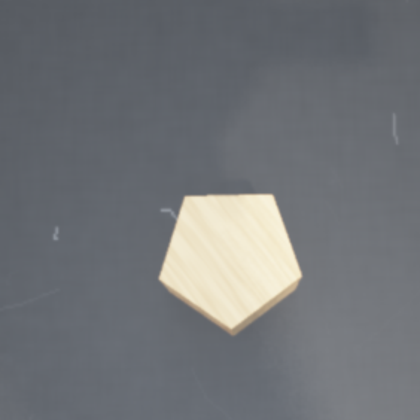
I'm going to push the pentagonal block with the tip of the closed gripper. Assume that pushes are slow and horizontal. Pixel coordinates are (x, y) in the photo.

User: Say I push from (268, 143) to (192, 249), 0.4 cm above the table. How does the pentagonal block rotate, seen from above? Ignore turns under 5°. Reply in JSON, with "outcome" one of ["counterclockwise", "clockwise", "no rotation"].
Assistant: {"outcome": "counterclockwise"}
